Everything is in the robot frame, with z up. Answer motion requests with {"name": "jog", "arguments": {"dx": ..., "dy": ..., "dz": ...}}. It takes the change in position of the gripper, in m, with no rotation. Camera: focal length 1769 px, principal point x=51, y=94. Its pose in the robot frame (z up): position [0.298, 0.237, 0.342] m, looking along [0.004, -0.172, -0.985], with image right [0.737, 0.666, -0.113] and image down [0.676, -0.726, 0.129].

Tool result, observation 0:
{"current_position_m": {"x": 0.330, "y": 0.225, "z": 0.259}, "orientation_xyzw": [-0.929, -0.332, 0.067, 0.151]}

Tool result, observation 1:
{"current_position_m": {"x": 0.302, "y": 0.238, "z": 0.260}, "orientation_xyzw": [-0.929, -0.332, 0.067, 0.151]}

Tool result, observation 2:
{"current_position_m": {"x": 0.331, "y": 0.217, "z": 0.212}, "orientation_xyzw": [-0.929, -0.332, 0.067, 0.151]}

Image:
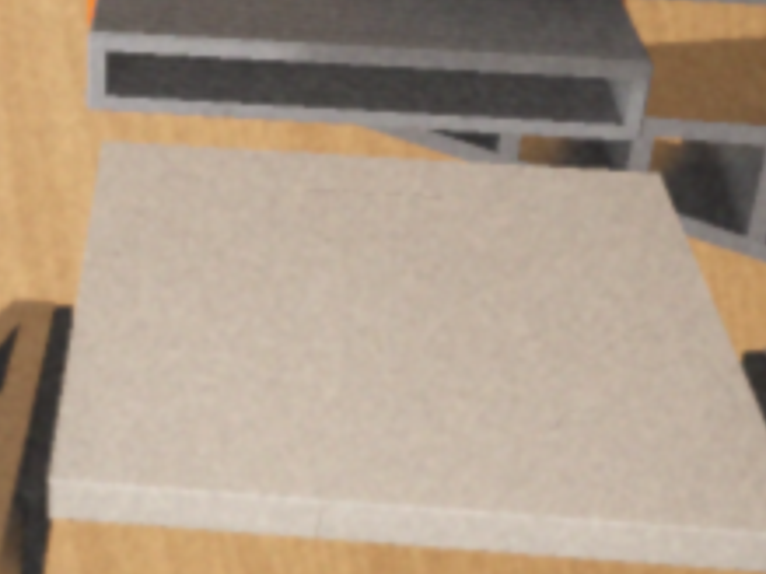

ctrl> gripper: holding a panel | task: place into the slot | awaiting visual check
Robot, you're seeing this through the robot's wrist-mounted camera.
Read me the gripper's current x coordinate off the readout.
0.331 m
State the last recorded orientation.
[-0.929, -0.332, 0.067, 0.151]
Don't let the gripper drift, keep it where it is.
{"name": "jog", "arguments": {"dx": 0.000, "dy": 0.000, "dz": 0.000}}
